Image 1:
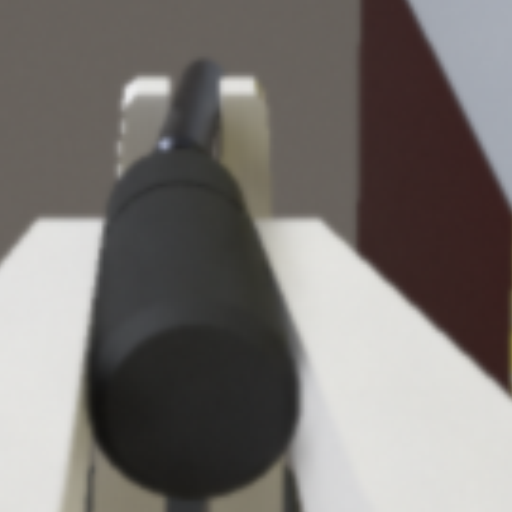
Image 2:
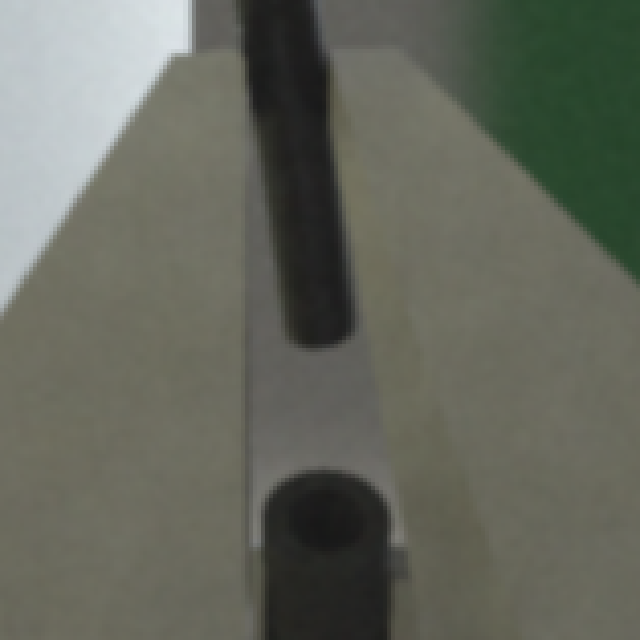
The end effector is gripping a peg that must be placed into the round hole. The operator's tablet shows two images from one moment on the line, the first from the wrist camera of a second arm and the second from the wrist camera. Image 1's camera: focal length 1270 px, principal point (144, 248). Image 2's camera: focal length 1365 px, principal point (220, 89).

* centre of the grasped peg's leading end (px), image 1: (178, 166)
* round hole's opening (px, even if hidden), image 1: (176, 217)
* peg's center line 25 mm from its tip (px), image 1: (193, 118)
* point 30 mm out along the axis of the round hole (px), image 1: (170, 155)
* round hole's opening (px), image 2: (326, 519)
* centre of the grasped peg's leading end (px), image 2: (320, 333)
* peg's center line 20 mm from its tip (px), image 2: (297, 160)
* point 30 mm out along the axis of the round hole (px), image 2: (330, 310)
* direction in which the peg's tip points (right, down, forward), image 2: [0.14, 0.87, 0.48]
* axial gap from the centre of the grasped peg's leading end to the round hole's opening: 27.9 mm
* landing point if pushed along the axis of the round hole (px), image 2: (317, 525)
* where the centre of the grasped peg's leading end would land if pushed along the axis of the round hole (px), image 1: (185, 226)
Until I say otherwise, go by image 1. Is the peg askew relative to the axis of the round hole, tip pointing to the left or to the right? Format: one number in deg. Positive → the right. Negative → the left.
-6
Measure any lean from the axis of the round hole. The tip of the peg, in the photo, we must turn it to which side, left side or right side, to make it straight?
right
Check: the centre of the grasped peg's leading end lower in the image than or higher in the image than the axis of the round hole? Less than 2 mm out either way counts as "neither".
neither
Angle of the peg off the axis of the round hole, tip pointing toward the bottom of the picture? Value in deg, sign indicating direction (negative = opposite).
3
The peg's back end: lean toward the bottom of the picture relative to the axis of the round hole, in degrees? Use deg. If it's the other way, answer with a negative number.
-3
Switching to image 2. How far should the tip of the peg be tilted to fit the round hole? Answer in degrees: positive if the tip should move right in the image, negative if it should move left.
-6°
